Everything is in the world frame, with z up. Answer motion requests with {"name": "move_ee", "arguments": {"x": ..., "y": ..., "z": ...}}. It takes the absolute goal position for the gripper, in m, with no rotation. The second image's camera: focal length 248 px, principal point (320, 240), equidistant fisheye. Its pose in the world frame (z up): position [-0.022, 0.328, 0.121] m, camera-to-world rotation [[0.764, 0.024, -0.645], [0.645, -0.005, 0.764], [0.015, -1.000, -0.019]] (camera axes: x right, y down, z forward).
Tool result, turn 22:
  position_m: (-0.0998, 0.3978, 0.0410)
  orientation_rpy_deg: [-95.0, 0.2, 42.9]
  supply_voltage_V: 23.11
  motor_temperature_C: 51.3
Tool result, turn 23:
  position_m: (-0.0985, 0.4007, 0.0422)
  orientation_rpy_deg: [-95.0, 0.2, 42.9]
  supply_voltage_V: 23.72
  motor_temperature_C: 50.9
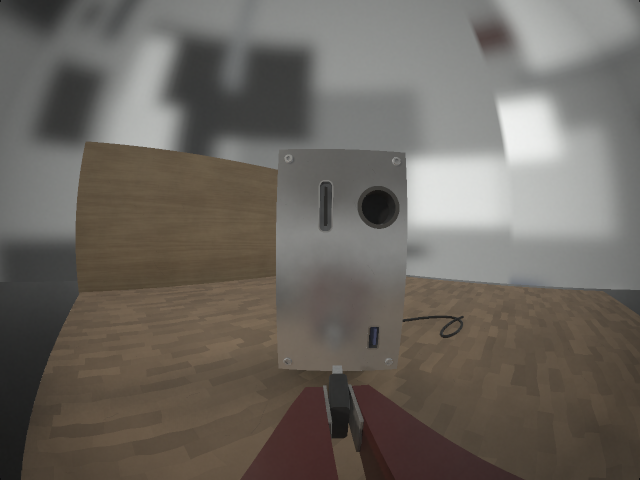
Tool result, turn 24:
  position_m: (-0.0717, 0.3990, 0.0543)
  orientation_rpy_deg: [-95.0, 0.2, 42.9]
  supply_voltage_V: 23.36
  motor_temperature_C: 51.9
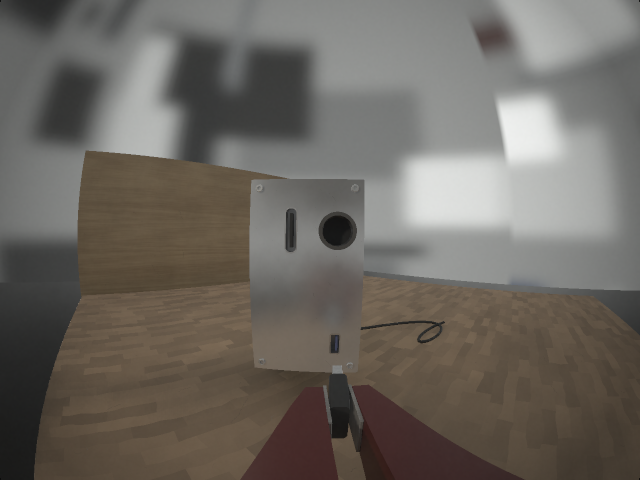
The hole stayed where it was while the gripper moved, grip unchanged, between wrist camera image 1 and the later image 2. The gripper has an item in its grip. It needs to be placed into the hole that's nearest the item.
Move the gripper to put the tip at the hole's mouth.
{"name": "move_ee", "arguments": {"x": -0.0949, "y": 0.4283, "z": 0.0542}}
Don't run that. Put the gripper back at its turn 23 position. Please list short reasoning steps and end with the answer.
Now at (-0.0717, 0.3990, 0.0543)
Move by (-0.0268, 0.0017, -0.0121)
x: -0.0717 - 0.0268 = -0.0985
y: 0.3990 + 0.0017 = 0.4007
z: 0.0543 - 0.0121 = 0.0422
Answer: {"name": "move_ee", "arguments": {"x": -0.0985, "y": 0.4007, "z": 0.0422}}
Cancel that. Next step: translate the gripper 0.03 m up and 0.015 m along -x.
{"name": "move_ee", "arguments": {"x": -0.0867, "y": 0.3990, "z": 0.0843}}
